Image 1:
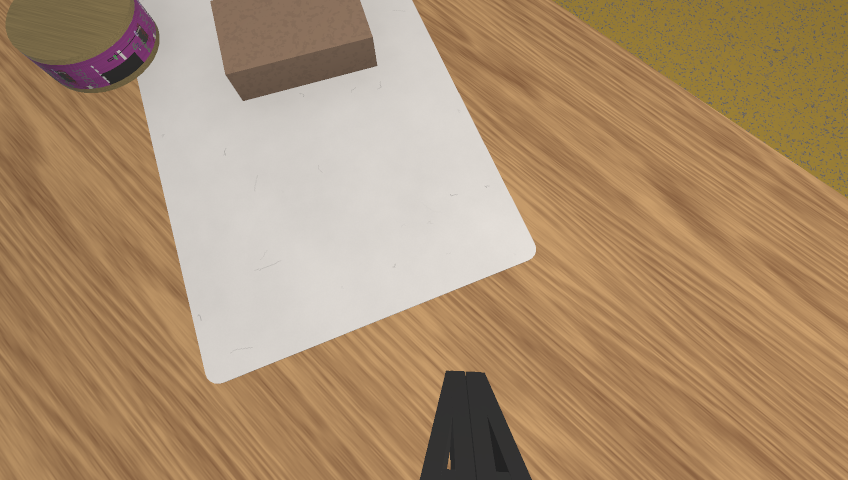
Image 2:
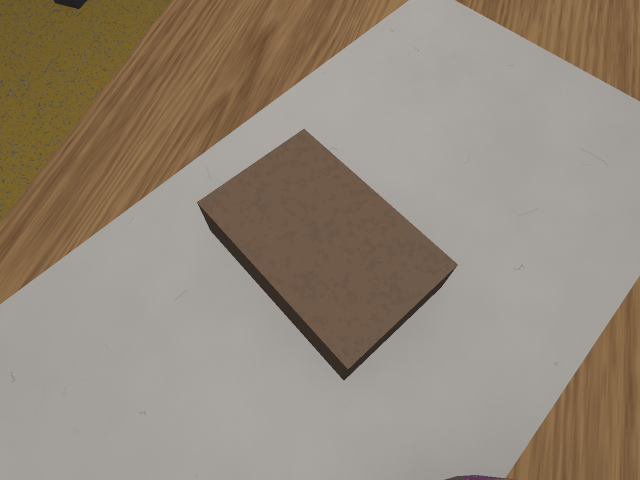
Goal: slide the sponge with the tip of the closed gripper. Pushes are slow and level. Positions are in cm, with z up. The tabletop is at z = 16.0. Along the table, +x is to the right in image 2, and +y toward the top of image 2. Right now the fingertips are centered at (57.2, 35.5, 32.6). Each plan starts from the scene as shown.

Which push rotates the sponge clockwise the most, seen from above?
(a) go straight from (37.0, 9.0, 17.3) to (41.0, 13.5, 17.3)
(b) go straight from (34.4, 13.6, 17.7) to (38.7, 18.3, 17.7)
(b)

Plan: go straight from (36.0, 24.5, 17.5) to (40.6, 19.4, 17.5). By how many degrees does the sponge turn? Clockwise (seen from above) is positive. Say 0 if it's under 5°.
21

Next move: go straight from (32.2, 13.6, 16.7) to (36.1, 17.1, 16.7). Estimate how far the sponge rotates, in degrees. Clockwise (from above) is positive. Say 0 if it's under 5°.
29

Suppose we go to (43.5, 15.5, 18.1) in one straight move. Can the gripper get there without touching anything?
No

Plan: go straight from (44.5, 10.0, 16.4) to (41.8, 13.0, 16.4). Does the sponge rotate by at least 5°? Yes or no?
No

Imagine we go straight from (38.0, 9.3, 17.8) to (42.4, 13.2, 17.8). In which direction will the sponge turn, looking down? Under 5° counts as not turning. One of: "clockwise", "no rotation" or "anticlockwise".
anticlockwise

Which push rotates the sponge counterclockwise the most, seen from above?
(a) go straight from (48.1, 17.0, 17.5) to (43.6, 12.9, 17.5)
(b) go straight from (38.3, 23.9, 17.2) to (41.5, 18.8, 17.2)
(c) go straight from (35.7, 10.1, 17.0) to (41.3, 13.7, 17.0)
(c)

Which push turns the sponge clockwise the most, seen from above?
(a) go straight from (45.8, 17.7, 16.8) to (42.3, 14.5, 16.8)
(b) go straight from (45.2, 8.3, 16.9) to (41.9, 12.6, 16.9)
(a)

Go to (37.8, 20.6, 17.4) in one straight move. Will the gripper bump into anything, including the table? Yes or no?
Yes

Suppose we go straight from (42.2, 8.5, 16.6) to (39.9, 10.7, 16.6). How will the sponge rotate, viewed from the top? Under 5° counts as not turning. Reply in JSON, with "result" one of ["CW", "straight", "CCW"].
{"result": "CW"}
